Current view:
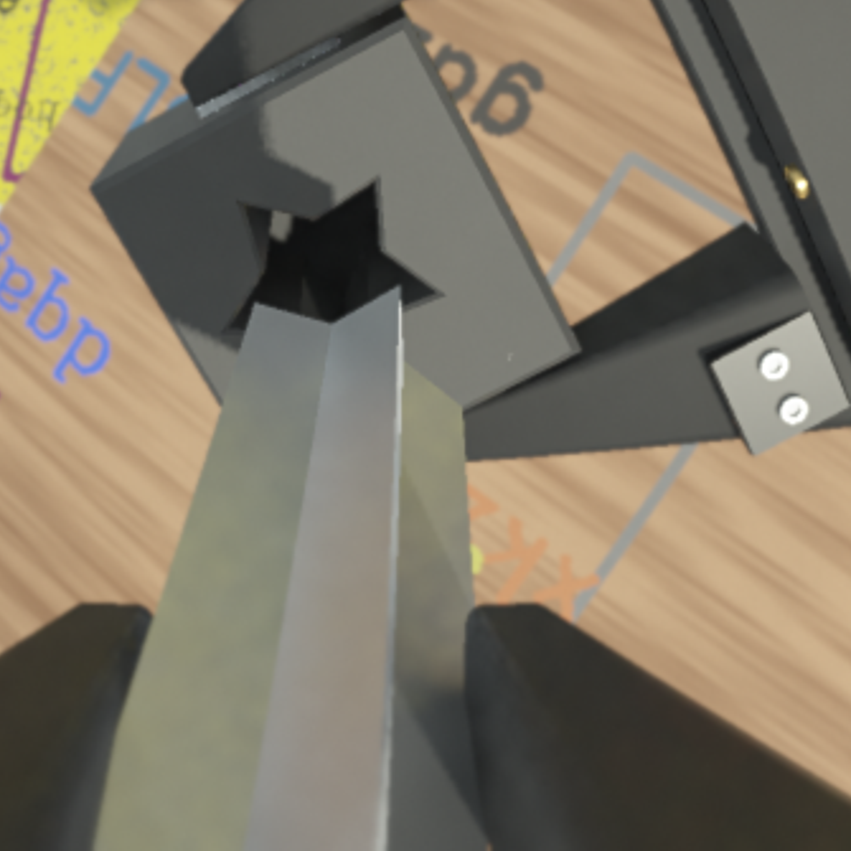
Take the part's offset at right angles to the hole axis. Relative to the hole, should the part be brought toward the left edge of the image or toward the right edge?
It should be brought toward the left edge.
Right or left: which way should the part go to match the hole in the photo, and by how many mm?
Left, 2 mm
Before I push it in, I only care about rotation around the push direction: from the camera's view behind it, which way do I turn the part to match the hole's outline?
Counterclockwise
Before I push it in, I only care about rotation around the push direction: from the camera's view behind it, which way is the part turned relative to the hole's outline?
Clockwise
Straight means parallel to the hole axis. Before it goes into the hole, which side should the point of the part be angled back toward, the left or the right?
It should be angled back toward the left.
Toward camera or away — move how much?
5 mm toward the camera.
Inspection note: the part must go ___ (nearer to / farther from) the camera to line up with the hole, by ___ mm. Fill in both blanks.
Nearer to, 5 mm
